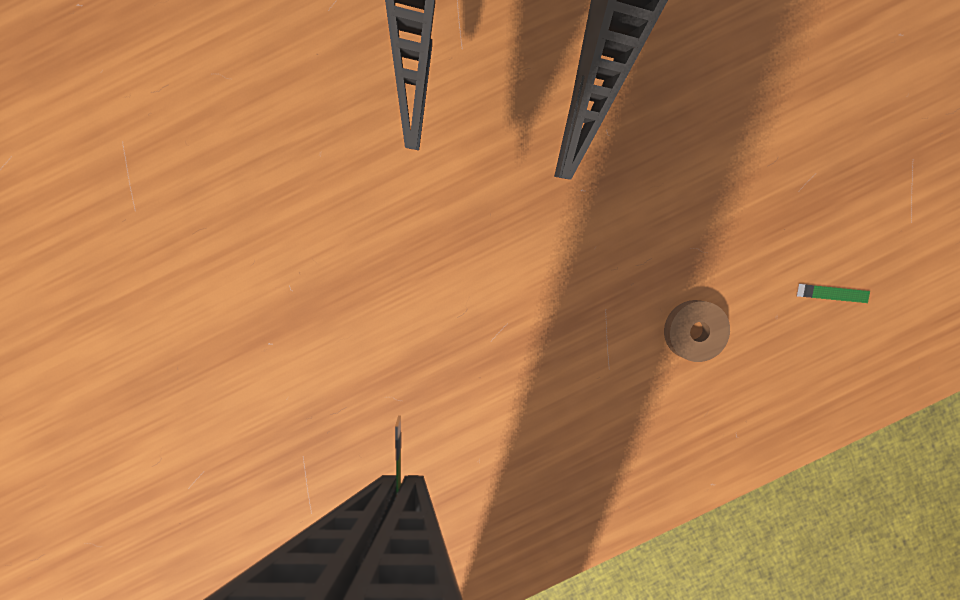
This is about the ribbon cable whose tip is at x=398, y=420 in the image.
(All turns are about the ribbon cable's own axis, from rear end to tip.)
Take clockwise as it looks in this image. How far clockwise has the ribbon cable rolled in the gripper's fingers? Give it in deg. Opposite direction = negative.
-6
